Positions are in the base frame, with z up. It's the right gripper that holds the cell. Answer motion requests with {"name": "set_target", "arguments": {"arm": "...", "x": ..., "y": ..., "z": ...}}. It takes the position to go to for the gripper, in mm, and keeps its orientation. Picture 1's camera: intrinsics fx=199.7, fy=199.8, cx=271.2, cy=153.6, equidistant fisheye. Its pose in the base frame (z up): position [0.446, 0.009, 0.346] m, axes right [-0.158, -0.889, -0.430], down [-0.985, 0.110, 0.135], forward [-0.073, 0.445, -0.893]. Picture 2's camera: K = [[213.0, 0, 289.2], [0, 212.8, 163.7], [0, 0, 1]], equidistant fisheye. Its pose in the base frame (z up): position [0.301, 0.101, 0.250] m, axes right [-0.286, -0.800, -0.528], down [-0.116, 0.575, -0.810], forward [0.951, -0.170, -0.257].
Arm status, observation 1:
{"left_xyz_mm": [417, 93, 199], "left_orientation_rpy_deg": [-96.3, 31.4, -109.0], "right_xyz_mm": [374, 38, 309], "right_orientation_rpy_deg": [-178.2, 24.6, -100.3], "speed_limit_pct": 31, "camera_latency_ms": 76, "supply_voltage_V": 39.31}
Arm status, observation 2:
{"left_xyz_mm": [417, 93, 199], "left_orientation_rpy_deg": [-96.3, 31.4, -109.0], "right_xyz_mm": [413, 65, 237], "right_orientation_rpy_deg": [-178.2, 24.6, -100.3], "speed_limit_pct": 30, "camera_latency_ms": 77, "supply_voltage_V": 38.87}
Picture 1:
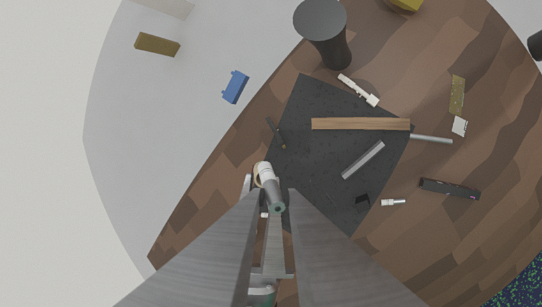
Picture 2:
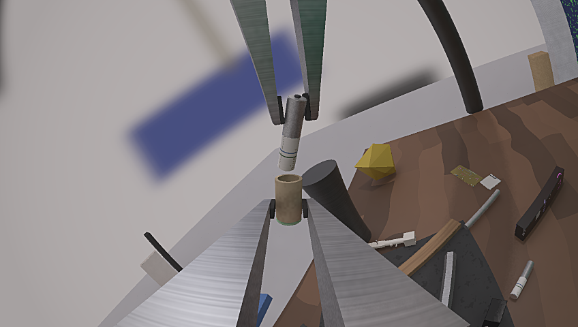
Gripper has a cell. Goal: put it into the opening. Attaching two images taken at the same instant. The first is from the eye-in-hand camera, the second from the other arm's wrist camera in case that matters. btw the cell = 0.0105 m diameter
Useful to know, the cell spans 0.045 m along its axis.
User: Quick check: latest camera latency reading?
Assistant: 77 ms
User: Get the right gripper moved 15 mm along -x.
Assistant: {"name": "set_target", "arguments": {"arm": "right", "x": 398, "y": 65, "z": 237}}
